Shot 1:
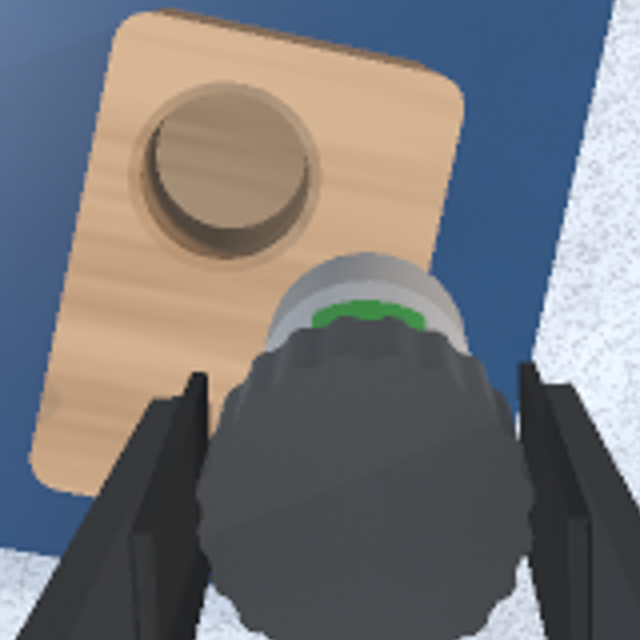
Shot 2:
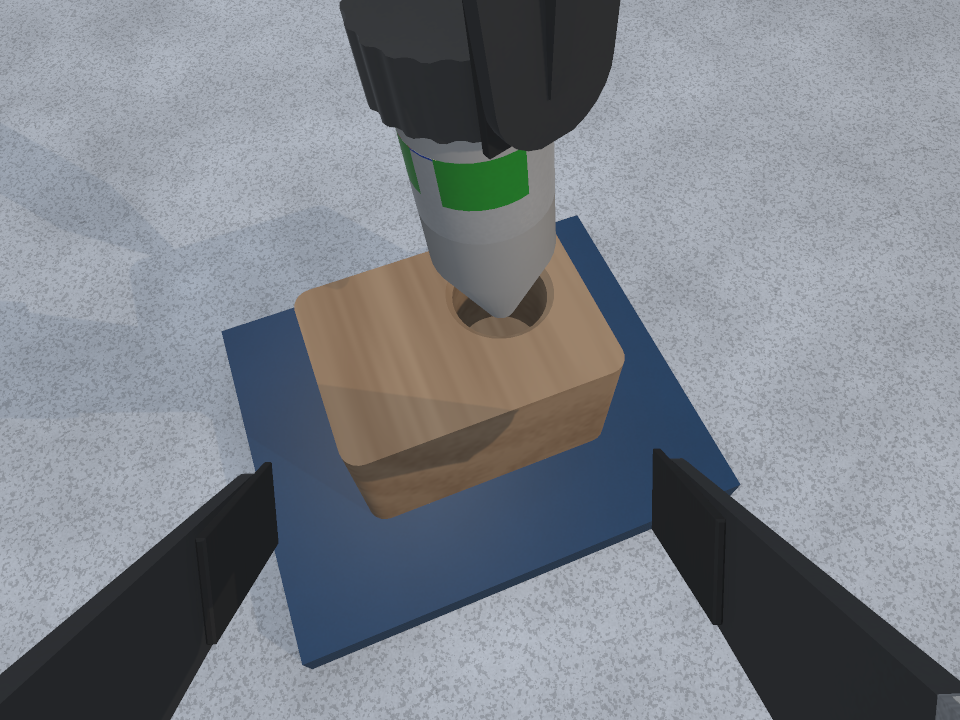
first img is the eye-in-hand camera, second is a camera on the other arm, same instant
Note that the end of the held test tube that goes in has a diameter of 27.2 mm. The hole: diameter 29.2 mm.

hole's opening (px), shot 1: [225, 178]
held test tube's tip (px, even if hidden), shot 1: [367, 301]
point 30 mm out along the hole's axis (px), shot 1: [218, 203]
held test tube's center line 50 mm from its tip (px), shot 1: [366, 412]
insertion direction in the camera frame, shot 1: [-0.08, -0.12, 0.99]
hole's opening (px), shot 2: [499, 292]
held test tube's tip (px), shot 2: [501, 306]
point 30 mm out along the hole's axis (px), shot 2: [499, 227]
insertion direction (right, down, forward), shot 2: [0.03, 0.49, 0.87]
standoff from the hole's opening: 32.6 mm
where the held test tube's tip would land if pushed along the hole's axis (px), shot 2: [501, 370]
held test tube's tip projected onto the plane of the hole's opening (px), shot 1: [355, 262]
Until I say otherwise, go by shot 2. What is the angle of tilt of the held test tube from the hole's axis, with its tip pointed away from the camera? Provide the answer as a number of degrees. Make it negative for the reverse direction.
-1
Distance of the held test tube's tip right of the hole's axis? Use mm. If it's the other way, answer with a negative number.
+0.4
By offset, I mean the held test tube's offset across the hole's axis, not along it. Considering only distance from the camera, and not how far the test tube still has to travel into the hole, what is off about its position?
It is too close to the camera
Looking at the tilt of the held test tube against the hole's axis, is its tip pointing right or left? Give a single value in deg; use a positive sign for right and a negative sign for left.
+5
